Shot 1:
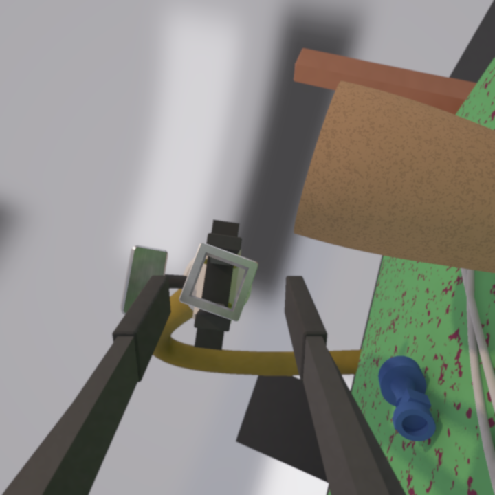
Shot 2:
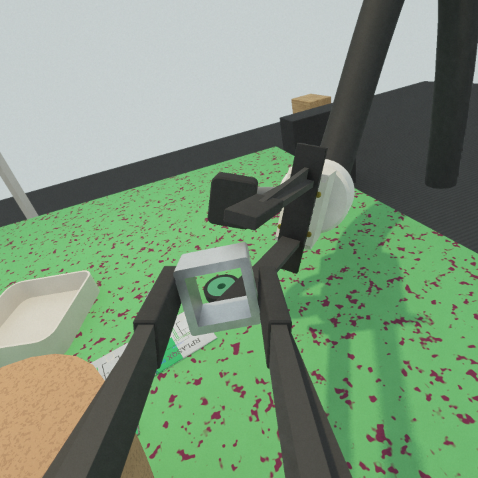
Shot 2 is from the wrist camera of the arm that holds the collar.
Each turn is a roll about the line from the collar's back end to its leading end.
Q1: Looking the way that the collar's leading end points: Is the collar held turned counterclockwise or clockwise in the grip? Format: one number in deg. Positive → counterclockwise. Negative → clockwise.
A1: 12

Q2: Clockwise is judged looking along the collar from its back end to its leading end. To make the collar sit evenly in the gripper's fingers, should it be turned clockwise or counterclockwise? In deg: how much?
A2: clockwise, 12°

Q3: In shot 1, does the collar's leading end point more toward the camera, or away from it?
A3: toward

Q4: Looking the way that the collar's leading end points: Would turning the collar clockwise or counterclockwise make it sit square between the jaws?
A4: clockwise

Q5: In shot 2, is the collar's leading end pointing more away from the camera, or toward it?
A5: away
